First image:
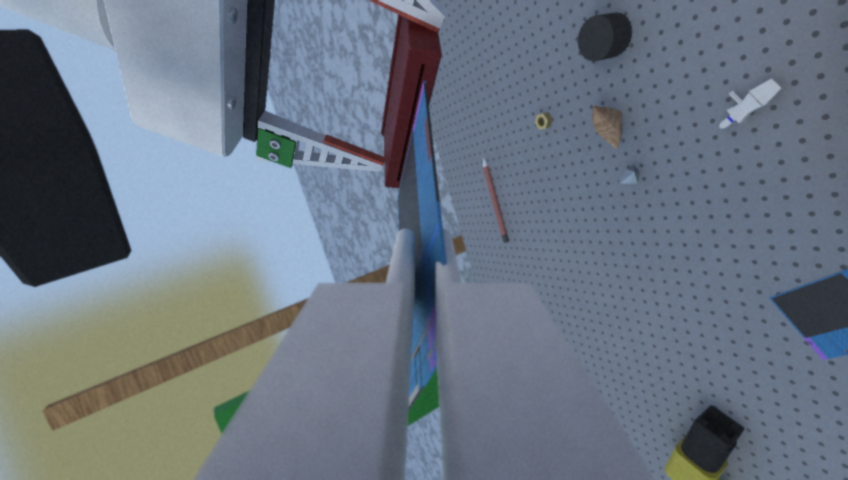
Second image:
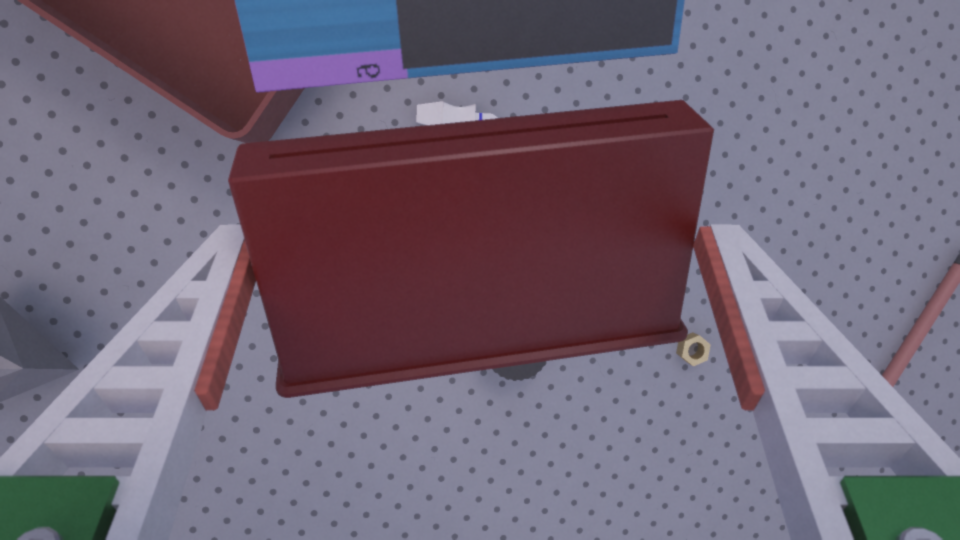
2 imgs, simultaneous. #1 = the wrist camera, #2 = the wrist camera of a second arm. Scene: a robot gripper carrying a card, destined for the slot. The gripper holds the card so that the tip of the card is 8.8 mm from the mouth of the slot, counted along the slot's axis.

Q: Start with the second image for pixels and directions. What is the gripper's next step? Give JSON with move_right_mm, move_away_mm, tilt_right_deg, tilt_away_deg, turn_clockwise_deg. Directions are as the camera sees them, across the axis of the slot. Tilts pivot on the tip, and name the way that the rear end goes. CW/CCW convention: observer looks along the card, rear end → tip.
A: {"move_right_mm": -0.2, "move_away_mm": 0.0, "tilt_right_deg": 0, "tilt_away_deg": 0, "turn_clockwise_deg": 0}
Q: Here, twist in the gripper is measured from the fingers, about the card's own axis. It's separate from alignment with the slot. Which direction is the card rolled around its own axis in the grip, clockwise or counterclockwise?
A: Clockwise
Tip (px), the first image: [409, 146]
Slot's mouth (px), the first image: [408, 130]
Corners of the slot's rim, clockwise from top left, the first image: [420, 66], [424, 67], [399, 179], [397, 179]
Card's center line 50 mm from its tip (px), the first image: [417, 260]
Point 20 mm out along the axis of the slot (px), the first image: [411, 167]
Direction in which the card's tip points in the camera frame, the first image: [-0.06, -0.80, 0.59]
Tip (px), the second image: [473, 71]
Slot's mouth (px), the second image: [475, 135]
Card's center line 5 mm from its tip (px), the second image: [472, 32]
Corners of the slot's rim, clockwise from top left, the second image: [278, 153], [658, 114], [662, 118], [277, 158]
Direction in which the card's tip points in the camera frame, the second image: [0.03, 0.82, 0.58]
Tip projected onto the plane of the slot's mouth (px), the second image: [476, 135]
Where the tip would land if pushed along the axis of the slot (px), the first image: [408, 131]
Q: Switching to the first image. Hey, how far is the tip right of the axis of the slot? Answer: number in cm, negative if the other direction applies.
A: -0.01
